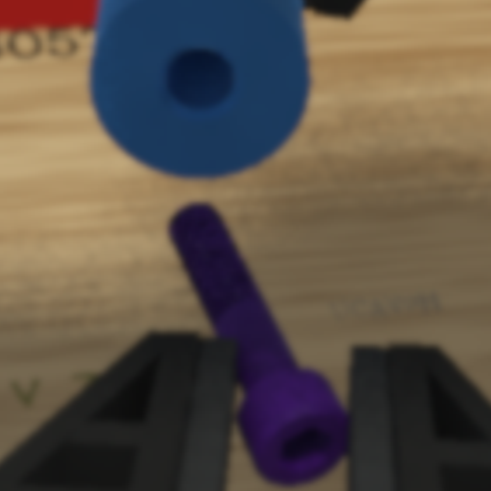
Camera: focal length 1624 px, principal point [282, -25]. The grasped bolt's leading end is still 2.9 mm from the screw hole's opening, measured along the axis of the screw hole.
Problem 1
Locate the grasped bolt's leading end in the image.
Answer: [193, 223]
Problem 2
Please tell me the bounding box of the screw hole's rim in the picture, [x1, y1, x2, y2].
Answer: [165, 52, 234, 113]
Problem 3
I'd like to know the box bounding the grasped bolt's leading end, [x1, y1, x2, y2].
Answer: [165, 199, 221, 247]
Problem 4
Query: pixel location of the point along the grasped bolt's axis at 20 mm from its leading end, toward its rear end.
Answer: [289, 417]
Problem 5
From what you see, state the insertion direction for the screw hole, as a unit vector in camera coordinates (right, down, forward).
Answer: [-0.04, -0.40, 0.92]
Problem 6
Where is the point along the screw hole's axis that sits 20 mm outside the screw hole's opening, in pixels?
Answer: [197, 244]
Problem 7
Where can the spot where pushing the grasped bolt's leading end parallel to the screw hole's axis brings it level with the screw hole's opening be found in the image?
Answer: [194, 201]
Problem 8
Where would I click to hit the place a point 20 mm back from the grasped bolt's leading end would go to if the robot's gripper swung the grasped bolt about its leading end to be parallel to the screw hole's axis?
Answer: [190, 410]
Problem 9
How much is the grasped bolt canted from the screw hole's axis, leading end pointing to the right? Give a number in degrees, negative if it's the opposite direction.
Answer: -17
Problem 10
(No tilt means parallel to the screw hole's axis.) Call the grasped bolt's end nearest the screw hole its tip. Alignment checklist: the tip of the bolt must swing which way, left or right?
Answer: right
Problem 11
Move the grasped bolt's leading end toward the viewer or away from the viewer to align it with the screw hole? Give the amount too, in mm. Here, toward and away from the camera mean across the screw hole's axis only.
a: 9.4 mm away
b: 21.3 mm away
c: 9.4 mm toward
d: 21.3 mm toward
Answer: c
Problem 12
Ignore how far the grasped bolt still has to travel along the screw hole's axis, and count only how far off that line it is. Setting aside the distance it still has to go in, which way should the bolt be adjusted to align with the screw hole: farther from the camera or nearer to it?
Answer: Nearer
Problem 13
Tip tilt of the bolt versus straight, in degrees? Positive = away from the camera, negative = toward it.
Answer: -4°
